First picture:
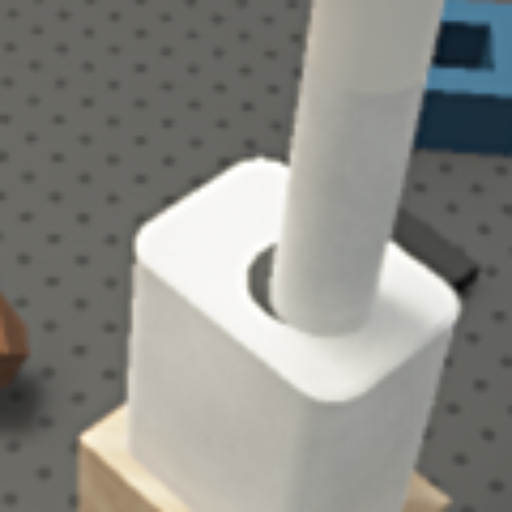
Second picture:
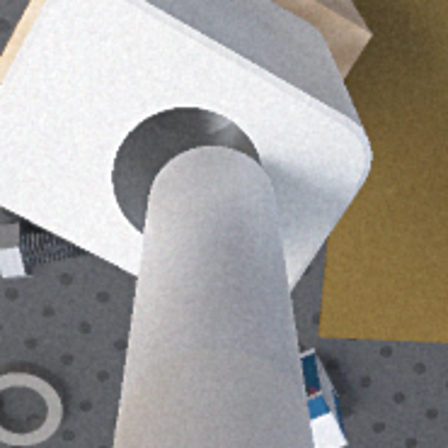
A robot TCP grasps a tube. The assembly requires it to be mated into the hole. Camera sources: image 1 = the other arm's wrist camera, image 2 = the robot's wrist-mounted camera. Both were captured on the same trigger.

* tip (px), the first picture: (321, 301)
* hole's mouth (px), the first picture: (306, 282)
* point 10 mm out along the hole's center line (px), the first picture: (313, 241)
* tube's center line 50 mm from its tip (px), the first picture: (365, 69)
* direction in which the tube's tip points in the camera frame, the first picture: [-0.01, 0.64, 0.77]
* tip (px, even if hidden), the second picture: (212, 203)
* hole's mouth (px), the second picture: (187, 179)
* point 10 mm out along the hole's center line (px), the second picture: (185, 208)
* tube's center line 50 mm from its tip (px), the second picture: (213, 416)
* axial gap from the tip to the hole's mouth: 0.1 mm
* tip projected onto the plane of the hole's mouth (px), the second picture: (212, 202)
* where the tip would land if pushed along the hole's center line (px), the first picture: (321, 302)
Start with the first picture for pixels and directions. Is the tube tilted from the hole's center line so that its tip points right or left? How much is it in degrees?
0°
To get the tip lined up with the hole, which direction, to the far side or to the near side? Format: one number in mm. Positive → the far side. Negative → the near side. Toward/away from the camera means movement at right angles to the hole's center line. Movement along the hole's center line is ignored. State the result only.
3.7
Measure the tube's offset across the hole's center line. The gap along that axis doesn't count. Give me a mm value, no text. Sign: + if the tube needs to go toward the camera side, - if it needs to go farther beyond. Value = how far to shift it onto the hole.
-3.7
